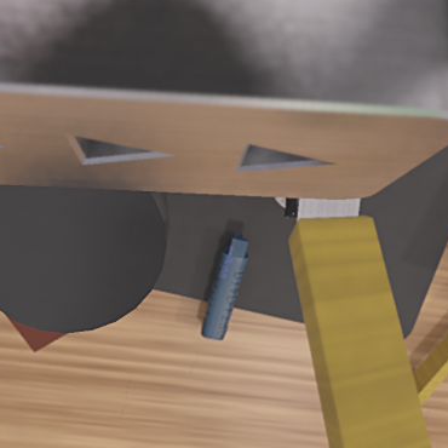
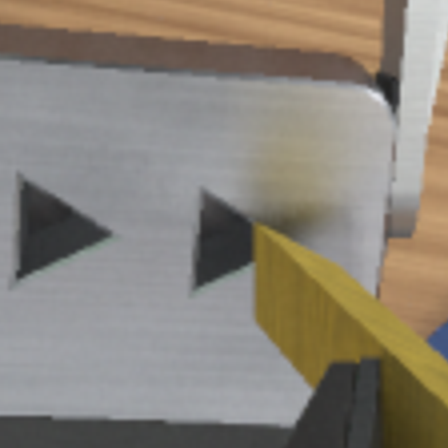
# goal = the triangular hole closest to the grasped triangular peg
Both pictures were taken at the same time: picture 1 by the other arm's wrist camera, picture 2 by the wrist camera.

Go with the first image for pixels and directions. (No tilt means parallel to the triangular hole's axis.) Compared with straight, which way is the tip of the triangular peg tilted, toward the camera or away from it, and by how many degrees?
Away from the camera, 2°
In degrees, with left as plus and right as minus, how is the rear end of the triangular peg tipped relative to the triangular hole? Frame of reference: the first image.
-11°
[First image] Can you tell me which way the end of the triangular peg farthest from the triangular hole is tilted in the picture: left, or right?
Right
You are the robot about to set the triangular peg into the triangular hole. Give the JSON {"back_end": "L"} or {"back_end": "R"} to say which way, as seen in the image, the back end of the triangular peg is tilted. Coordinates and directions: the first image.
{"back_end": "R"}
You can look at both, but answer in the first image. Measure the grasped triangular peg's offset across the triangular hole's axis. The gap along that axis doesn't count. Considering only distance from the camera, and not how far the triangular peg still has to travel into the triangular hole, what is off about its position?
It is too far from the camera
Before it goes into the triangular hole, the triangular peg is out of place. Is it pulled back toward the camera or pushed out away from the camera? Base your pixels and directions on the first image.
Pushed out
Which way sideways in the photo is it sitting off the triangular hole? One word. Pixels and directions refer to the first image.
right
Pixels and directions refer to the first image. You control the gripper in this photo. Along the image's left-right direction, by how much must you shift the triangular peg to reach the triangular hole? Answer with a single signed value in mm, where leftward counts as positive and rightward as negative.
+6 mm
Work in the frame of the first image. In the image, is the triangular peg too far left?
No
